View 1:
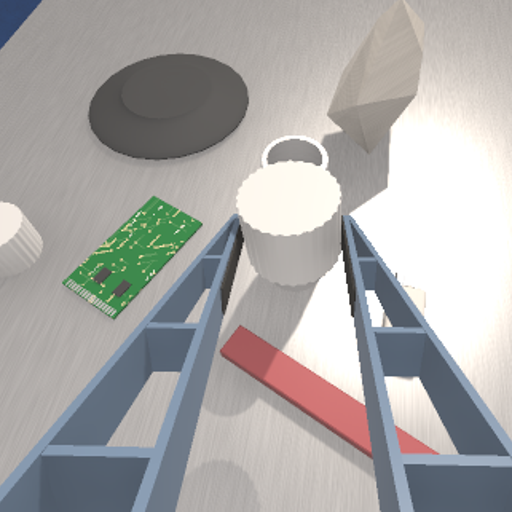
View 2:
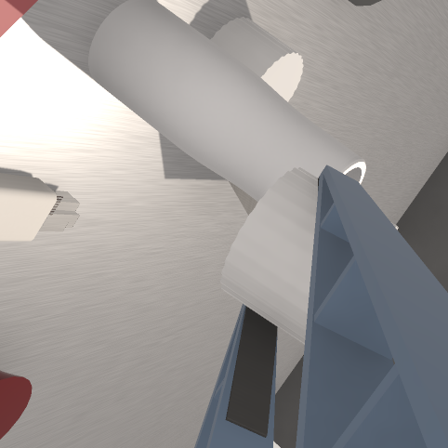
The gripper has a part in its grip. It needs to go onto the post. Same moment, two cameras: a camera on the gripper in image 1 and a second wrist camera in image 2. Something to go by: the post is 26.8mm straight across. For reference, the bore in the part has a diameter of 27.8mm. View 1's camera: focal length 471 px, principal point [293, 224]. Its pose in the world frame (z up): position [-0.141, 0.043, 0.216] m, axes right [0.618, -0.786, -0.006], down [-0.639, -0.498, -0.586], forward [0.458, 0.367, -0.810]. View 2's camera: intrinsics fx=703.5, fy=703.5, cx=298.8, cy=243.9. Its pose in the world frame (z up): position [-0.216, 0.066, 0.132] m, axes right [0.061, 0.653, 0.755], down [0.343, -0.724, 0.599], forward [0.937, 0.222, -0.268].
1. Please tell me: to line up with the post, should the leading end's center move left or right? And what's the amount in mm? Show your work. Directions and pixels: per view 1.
Leading end at [294, 246], post at [294, 158]
Gap along the axis ≈ 2.0 mm
Pushed straight on, it lands at [294, 250]
Its miss has a component of 0.9 px left
Scale that way ≈ 2.74 px/mm
Offset = 0.9 / 2.74 = 0.3 mm
So: 0.3 mm right
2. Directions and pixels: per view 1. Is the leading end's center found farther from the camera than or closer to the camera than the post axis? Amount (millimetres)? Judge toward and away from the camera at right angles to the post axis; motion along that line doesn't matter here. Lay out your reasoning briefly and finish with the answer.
View 1: leading end at [294, 246], post at [294, 158]
View 2: leading end at [264, 230], post at [336, 200]
Let g be the gap along the axis, d the offset away from view 1's camera, and s the offset to the right in view 1
s ≈ -0.3 mm
In view 1 it looks -29.3 mm out along the axis: 0.69 g + 0.72 d = -29.3
In view 2 it looks -8.7 mm out along the axis: 0.96 g + 0.25 d + 0.09 s = -8.7
Solving: g = 2.1 mm, d = -42.7 mm
So: 42.7 mm closer
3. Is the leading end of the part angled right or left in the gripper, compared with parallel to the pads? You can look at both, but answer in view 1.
Right
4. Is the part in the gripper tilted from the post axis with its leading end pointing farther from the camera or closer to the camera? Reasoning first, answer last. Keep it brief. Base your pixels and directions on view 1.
If it were straight, the part would be seen about 33° from end-on
It's seen about 39° from end-on
Its back end leans 39 - 33 = 6° farther from the camera, so its leading end points closer to the camera
So: Closer
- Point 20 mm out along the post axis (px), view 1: [294, 119]
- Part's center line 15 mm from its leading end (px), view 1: [290, 216]
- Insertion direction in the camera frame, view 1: [0.01, 0.59, 0.81]
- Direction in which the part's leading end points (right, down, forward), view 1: [0.08, 0.66, 0.75]
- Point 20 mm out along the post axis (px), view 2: [394, 245]
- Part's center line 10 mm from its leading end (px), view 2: [302, 254]
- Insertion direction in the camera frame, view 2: [-0.75, -0.60, 0.27]
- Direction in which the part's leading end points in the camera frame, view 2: [-0.83, -0.52, 0.21]
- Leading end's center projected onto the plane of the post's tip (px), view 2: [257, 224]
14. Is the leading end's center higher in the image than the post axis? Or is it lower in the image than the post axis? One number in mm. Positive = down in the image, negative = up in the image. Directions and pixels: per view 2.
16.2
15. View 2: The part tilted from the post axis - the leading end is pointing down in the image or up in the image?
Down
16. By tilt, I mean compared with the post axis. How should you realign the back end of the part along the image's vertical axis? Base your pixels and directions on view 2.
Tilt it down
